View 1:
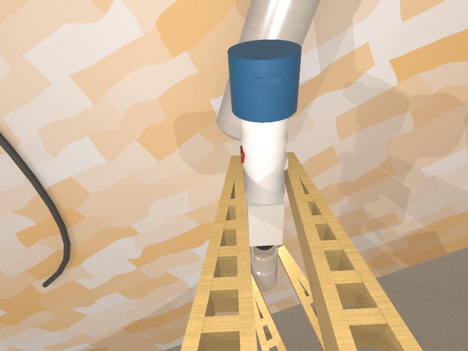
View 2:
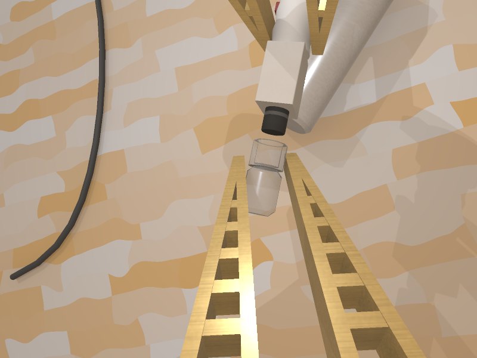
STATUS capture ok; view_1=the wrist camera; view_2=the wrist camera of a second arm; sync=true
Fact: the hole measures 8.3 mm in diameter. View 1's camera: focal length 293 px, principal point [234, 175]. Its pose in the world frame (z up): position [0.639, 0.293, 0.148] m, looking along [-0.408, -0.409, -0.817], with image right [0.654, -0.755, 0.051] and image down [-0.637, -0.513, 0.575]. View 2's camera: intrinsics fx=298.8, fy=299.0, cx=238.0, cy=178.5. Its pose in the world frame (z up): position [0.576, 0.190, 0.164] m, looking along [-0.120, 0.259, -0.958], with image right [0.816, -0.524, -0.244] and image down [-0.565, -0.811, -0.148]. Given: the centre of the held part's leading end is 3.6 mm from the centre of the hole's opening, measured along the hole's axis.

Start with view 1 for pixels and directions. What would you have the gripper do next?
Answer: It's lined up and straight, so slide it straight in.

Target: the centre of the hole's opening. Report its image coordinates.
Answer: [263, 248]

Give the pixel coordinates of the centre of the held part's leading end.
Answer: [263, 242]

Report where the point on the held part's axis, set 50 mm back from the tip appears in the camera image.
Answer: [264, 132]

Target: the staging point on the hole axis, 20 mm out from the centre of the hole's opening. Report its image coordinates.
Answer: [263, 213]

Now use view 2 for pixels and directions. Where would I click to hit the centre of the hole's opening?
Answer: [270, 143]

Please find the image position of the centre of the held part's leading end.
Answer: [272, 132]

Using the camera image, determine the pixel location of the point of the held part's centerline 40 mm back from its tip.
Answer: [295, 18]

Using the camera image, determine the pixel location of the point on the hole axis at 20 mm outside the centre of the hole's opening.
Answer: [282, 85]

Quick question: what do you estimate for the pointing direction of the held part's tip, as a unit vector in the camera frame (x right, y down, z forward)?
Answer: [-0.20, 0.98, -0.05]

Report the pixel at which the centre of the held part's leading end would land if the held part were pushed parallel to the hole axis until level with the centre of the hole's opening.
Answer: [270, 143]

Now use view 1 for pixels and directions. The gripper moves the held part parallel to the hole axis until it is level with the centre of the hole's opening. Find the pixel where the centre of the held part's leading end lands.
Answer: [263, 248]
